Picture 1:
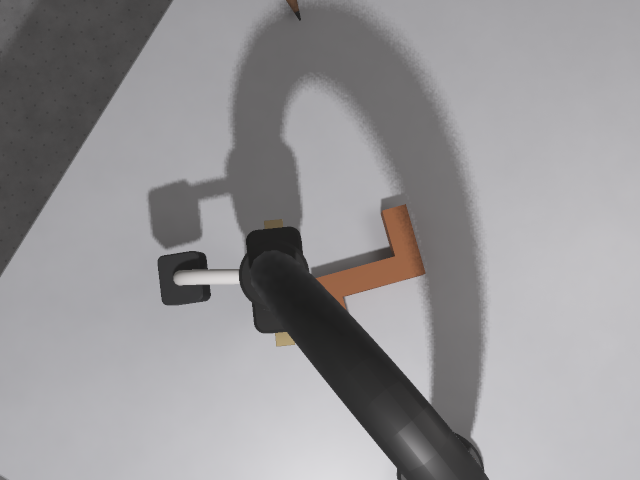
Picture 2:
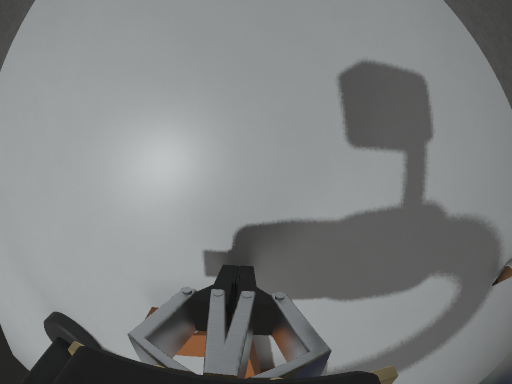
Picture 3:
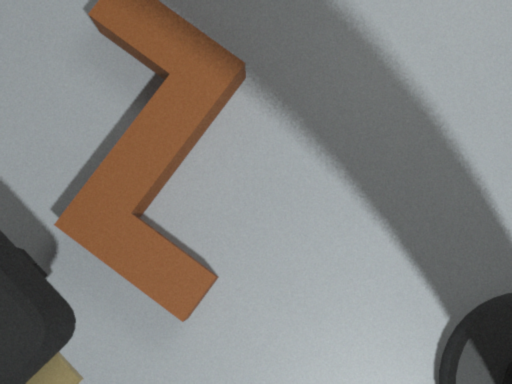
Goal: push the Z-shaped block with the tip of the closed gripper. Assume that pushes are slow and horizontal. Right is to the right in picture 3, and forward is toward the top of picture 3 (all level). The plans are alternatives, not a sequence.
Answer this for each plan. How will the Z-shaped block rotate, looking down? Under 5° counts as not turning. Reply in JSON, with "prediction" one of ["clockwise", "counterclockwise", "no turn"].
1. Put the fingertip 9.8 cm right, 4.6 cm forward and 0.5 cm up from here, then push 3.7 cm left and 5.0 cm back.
{"prediction": "clockwise"}
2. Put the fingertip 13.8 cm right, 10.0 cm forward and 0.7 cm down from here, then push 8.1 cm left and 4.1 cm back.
{"prediction": "counterclockwise"}
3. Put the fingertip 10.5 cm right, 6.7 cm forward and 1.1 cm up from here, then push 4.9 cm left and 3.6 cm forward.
{"prediction": "counterclockwise"}
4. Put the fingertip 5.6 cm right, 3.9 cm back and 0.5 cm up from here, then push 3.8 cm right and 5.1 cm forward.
{"prediction": "counterclockwise"}
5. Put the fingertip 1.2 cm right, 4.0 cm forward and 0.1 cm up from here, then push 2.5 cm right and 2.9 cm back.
{"prediction": "counterclockwise"}
